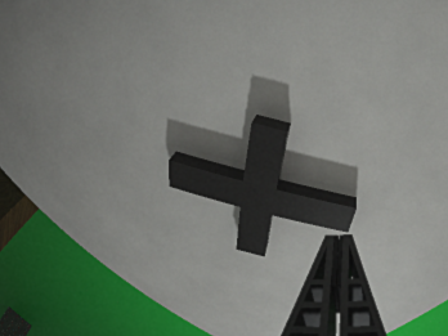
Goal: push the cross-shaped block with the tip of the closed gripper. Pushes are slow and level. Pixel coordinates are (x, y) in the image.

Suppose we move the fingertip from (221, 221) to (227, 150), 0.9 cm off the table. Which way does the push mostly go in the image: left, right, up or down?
up

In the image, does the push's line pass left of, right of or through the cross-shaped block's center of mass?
Left of it

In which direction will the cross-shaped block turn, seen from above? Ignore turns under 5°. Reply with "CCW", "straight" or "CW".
CW
